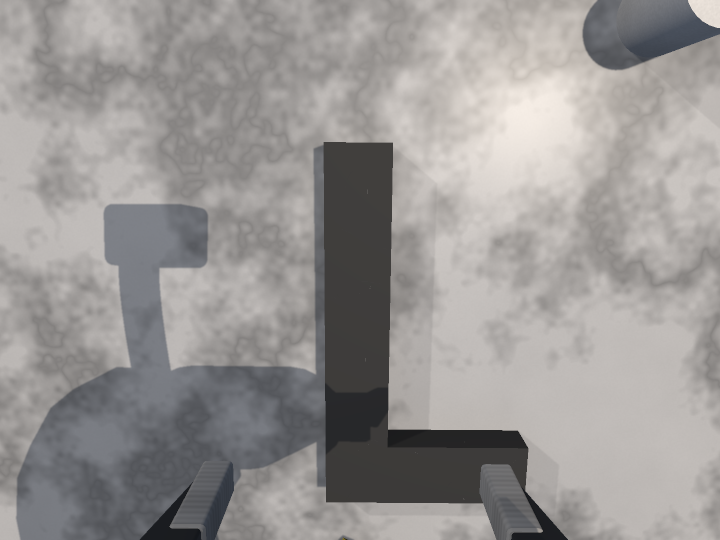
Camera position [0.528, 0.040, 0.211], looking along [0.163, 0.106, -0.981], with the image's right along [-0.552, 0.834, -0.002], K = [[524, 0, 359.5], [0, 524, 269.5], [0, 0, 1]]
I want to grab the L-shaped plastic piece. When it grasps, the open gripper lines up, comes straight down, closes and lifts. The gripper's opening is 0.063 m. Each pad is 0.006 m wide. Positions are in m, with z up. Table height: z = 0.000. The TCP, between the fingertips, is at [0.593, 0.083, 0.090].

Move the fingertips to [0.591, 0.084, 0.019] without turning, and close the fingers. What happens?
The fingers miss it, and close on air.
